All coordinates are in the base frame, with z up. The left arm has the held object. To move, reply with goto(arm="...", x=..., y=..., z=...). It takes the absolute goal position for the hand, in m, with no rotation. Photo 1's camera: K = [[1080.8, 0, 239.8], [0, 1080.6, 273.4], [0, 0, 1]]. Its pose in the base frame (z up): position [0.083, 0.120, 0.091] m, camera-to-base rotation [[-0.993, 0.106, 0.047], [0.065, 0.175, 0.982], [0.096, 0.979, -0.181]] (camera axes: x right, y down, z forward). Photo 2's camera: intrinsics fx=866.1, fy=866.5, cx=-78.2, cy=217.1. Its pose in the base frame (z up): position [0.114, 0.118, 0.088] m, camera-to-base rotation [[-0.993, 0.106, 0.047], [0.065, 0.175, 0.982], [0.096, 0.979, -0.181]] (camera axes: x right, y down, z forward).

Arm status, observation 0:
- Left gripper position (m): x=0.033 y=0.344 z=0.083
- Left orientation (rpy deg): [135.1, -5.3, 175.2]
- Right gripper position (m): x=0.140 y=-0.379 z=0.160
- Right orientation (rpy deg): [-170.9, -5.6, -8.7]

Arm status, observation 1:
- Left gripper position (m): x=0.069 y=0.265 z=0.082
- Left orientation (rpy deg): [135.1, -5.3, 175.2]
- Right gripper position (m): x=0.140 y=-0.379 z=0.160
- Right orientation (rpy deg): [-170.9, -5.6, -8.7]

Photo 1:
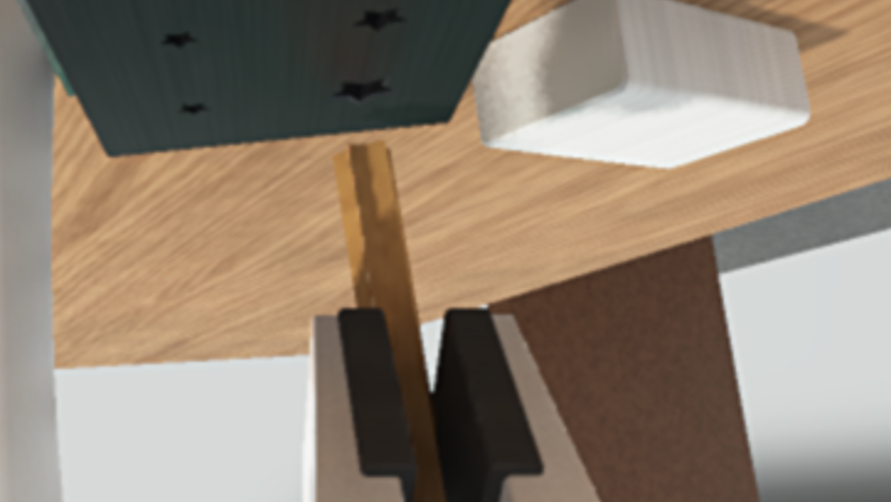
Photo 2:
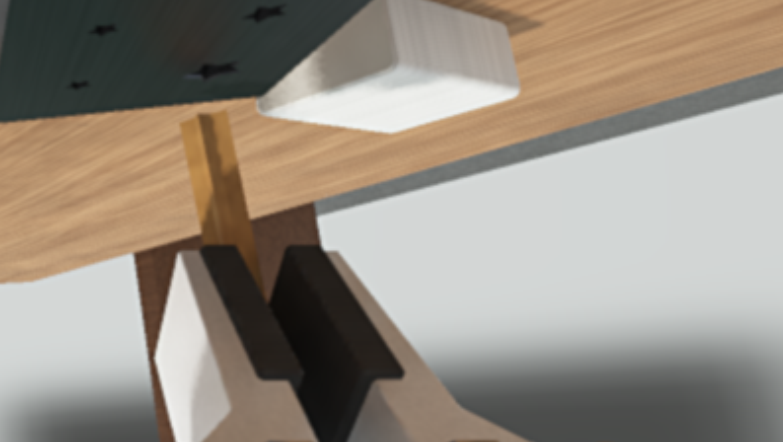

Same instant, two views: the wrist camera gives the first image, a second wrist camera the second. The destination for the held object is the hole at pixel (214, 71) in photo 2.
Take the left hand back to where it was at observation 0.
goto(arm="left", x=0.033, y=0.344, z=0.083)
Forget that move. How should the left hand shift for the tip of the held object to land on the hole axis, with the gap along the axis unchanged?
goto(arm="left", x=0.069, y=0.257, z=0.082)
